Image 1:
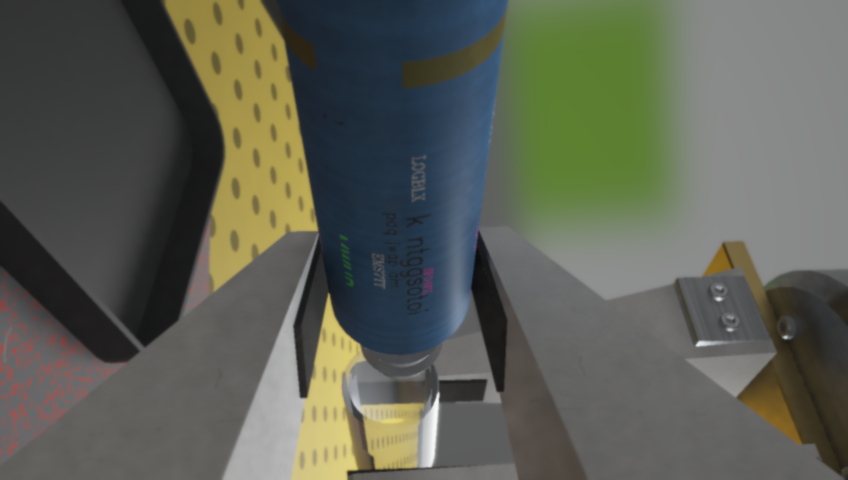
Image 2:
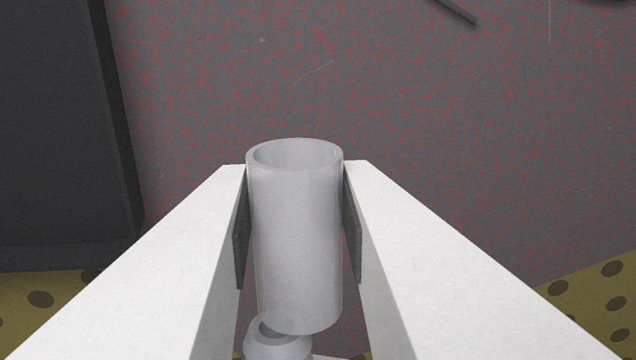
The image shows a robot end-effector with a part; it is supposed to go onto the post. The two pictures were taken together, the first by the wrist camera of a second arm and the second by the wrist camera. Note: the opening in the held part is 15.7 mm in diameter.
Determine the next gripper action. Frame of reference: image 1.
Shift the part 2 mm to the right and 5 mm further from the camera. Then guide it straight on.
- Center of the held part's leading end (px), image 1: [390, 382]
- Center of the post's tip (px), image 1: [401, 350]
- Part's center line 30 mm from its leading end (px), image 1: [393, 441]
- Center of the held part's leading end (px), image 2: [300, 307]
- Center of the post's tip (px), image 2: [276, 326]
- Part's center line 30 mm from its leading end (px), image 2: [295, 181]
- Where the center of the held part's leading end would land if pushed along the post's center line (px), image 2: [300, 318]
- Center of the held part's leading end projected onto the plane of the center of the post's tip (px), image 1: [390, 376]
